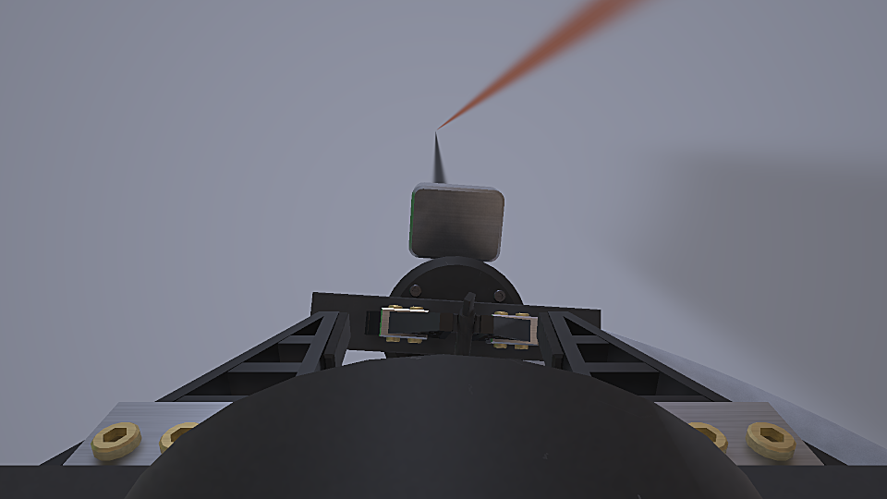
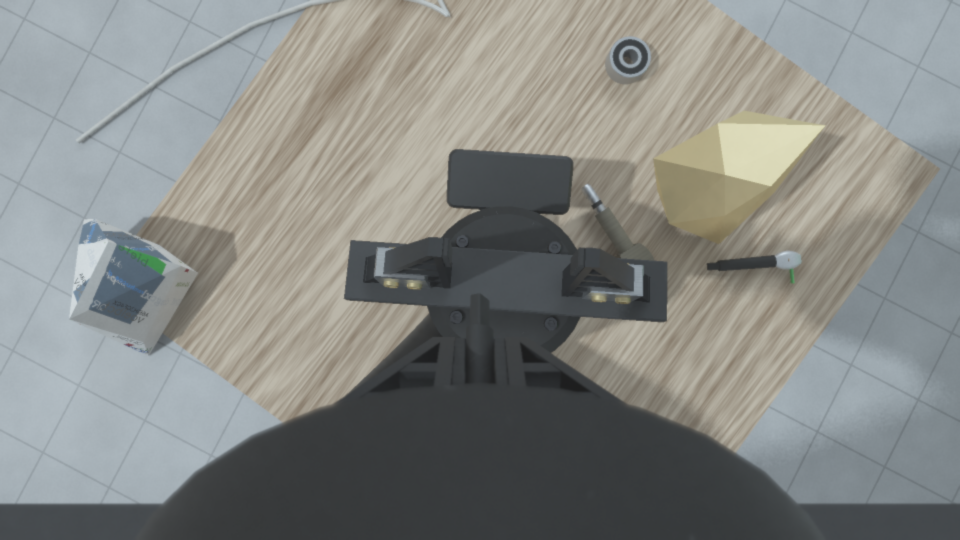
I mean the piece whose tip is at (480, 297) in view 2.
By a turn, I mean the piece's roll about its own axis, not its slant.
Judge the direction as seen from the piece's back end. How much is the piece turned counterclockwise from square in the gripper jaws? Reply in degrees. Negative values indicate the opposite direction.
+27

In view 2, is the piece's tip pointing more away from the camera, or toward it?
Away

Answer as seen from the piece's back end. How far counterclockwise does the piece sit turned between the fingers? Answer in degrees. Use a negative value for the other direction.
+27

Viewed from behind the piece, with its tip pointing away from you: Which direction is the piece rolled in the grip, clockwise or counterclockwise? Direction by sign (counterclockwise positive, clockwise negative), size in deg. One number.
+27
